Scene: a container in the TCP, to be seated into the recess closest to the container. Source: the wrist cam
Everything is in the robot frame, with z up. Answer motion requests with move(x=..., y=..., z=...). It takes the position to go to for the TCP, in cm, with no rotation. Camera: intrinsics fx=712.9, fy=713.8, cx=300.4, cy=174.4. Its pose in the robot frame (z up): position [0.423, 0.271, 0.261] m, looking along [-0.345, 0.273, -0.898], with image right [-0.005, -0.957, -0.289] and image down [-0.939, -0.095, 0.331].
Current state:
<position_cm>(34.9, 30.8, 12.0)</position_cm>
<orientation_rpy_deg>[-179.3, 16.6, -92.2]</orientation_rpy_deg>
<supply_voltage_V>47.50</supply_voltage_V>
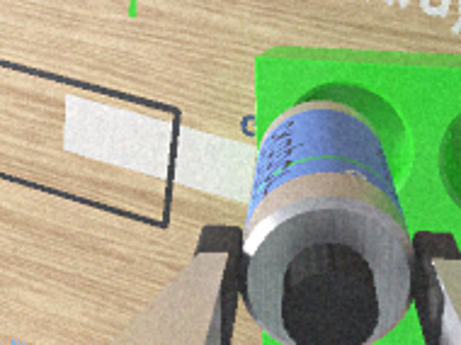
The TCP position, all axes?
(34.9, 30.8, 12.0)
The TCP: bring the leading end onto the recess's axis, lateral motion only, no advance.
move(x=34.2, y=30.8, z=12.0)
